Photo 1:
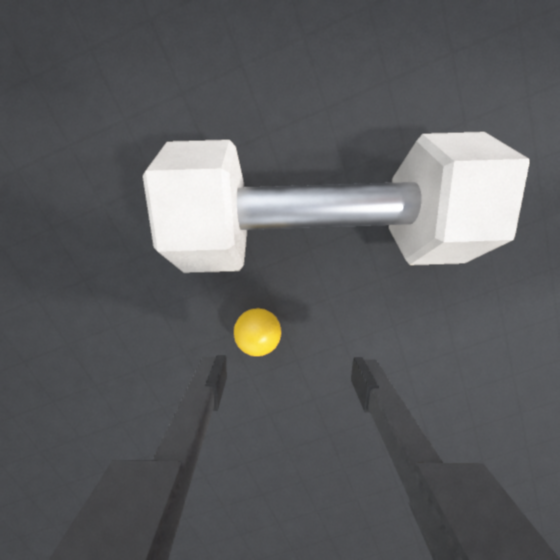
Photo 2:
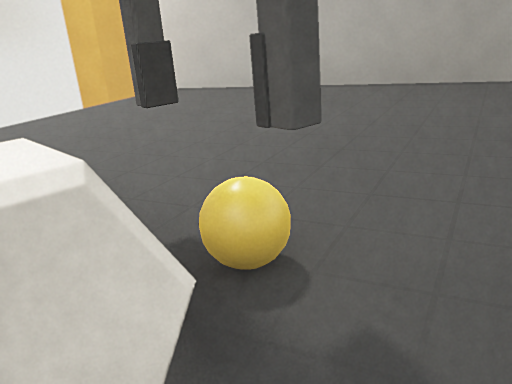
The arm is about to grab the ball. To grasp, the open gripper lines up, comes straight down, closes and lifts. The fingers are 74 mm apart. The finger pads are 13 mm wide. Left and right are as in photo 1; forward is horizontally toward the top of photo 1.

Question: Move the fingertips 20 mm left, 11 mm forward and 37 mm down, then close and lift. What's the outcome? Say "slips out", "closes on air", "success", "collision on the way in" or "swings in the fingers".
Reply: success

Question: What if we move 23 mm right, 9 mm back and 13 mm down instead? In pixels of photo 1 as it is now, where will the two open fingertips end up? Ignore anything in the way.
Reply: (266, 367) and (380, 369)

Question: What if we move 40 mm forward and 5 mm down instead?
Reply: (224, 300) and (354, 303)

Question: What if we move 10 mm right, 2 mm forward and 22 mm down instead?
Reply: (247, 344) and (358, 346)

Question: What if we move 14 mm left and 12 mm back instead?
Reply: (204, 384) and (327, 386)
